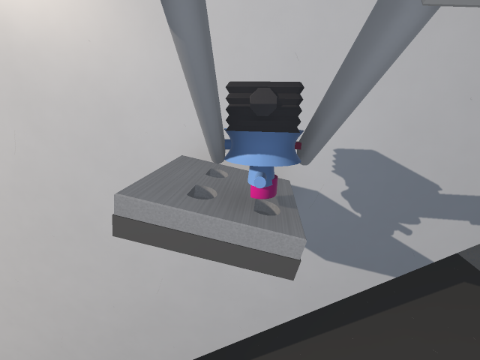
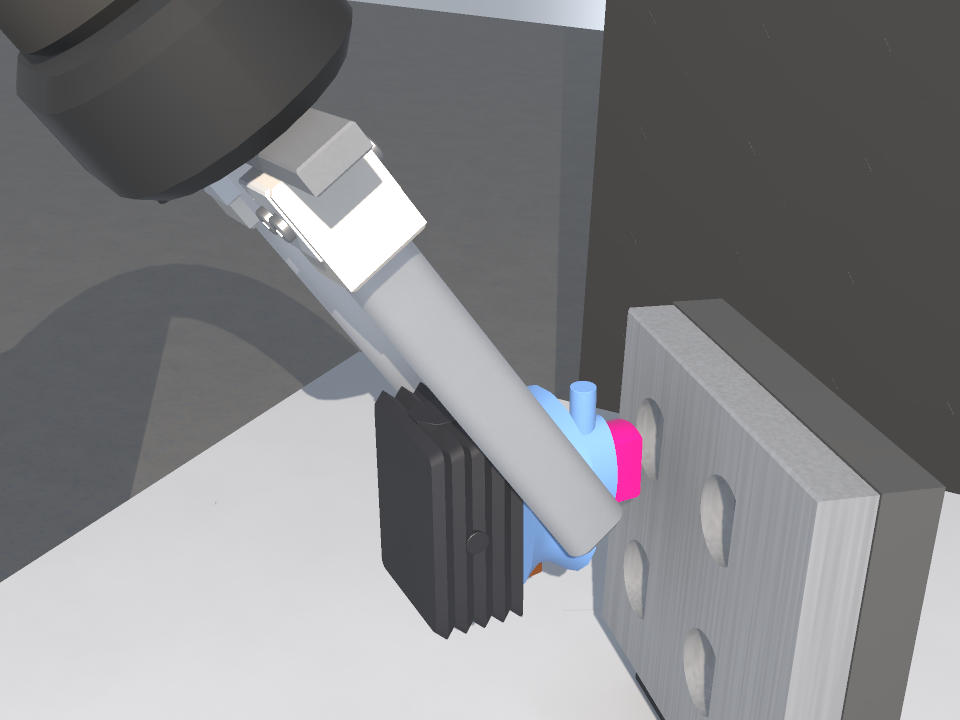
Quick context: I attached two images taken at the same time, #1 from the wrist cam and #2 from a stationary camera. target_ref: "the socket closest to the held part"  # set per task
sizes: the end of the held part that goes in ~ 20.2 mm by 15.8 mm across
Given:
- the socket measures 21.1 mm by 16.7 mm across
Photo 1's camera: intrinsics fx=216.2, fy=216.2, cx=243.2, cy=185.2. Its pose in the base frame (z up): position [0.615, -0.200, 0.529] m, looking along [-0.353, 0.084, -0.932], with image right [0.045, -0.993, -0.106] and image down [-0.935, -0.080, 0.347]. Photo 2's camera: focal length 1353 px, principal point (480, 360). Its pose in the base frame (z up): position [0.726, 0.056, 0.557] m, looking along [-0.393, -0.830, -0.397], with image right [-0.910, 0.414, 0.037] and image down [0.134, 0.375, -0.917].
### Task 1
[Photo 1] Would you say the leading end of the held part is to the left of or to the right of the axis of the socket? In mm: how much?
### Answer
4.4 mm left
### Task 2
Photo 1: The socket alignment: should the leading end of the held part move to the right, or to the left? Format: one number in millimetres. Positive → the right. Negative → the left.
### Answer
4.4
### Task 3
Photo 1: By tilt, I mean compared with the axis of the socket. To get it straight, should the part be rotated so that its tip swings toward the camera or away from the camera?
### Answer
Away from the camera
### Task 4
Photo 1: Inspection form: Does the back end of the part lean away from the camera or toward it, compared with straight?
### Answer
The back end leans 2° away from the camera.
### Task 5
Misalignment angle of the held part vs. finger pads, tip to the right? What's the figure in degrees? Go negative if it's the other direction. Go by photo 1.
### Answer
0
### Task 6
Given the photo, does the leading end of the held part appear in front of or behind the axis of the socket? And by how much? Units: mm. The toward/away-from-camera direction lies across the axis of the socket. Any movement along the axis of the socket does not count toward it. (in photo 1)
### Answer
1.8 mm behind
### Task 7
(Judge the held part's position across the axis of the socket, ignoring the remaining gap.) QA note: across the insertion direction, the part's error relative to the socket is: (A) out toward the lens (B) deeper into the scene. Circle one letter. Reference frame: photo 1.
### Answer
B
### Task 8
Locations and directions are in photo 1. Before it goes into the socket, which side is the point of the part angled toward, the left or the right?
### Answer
It's angled toward the right.
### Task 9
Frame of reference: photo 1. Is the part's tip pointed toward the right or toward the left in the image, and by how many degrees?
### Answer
Toward the right, 11°
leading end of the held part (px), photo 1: (260, 193)
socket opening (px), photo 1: (264, 206)
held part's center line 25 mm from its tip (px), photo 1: (262, 154)
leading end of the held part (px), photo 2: (629, 456)
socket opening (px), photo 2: (651, 439)
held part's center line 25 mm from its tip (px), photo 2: (541, 480)
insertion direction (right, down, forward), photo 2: [0.96, -0.07, 0.25]
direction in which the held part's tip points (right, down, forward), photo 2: [0.90, -0.20, 0.39]
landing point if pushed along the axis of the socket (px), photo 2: (657, 454)
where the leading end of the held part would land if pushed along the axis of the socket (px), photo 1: (257, 204)
